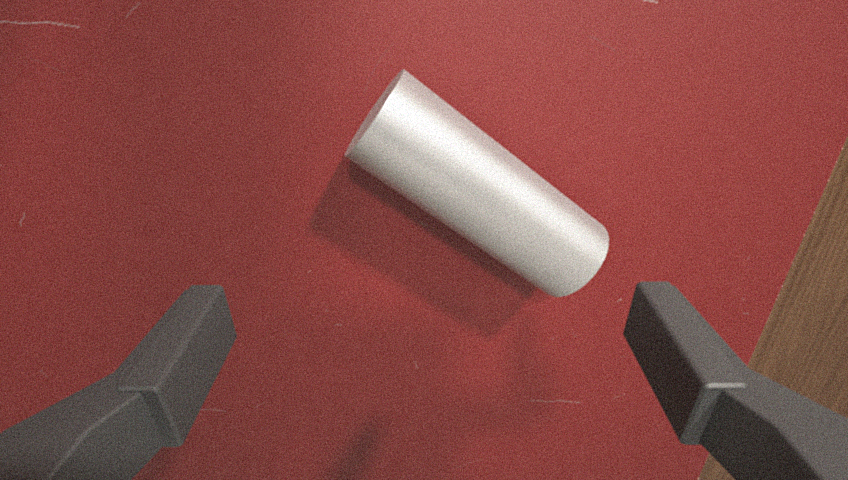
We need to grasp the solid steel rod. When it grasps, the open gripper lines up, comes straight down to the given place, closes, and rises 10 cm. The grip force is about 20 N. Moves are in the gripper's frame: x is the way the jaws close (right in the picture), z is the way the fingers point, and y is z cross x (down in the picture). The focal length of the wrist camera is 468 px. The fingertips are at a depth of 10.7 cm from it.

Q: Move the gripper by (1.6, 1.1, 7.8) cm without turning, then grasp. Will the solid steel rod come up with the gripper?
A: No.

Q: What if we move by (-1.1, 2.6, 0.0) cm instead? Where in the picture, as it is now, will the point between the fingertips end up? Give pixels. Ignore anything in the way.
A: (386, 388)

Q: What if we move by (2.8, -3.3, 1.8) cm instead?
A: (552, 144)

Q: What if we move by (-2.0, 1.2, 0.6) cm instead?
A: (350, 331)

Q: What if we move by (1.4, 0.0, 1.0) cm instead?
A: (483, 283)

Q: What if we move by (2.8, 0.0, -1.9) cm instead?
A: (572, 371)

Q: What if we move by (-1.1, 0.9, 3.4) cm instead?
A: (393, 261)

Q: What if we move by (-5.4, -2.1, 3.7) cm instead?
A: (232, 166)
